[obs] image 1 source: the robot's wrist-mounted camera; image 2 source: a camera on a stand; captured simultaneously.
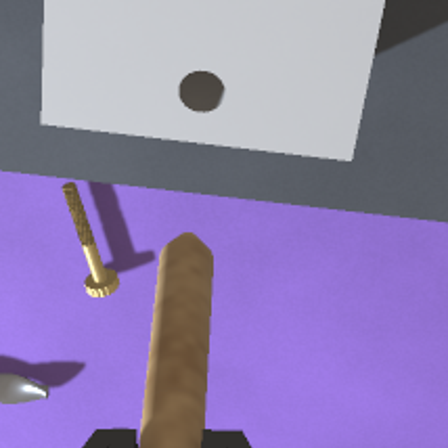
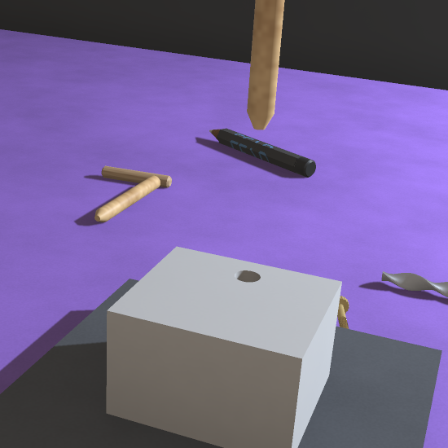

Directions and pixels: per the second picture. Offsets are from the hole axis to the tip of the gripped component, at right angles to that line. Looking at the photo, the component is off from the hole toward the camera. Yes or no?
Yes
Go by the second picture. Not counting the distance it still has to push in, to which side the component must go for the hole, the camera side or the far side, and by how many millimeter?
To the far side, 1.6 mm.
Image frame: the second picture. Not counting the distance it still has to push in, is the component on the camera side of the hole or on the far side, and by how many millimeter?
On the camera side, 1.6 mm.
